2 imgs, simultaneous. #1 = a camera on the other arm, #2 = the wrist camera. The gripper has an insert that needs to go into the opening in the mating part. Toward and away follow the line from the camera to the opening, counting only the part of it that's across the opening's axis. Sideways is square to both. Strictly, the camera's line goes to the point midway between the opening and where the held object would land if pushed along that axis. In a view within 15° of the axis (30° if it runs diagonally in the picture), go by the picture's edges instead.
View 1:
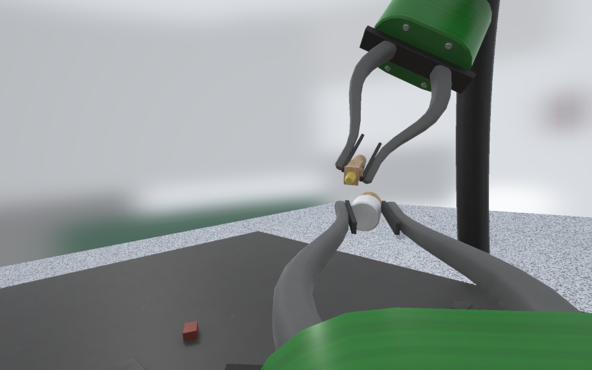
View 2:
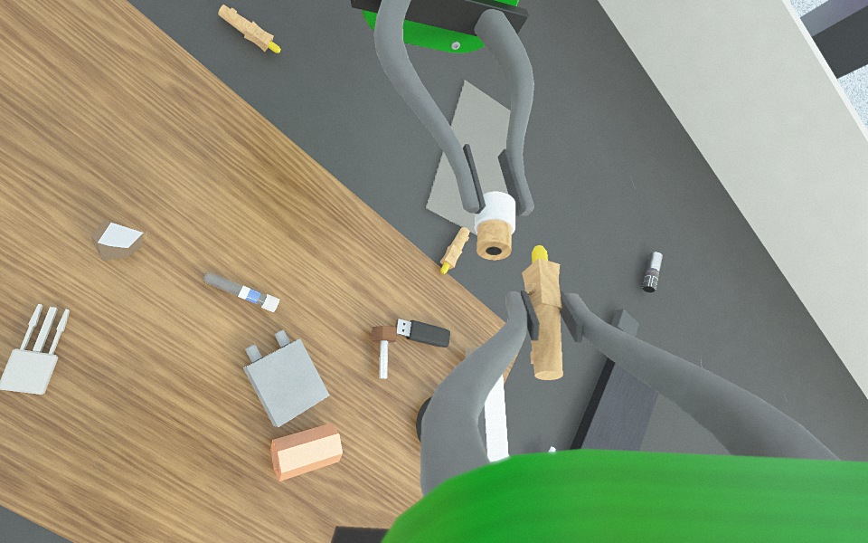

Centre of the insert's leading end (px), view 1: (348,180)
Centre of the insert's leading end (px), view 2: (538,247)
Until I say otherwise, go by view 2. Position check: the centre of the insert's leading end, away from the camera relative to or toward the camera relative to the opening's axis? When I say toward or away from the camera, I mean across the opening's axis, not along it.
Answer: Toward
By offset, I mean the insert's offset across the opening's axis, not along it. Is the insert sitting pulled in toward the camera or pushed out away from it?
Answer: Pulled in toward the camera, 3.8 mm.
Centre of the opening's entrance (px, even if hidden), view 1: (369,202)
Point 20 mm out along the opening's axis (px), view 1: (373,193)
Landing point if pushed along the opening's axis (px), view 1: (348,181)
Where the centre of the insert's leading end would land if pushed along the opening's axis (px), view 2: (538,245)
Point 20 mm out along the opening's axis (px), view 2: (492,296)
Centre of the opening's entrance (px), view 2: (493,251)
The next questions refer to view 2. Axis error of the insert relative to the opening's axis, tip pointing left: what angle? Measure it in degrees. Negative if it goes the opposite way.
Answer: 3
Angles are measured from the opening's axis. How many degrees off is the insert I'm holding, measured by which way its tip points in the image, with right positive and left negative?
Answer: -3°
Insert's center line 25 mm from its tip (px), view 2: (543,306)
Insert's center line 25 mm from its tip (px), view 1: (355,169)
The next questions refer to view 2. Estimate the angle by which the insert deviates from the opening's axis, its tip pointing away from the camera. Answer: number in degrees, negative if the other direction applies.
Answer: 1
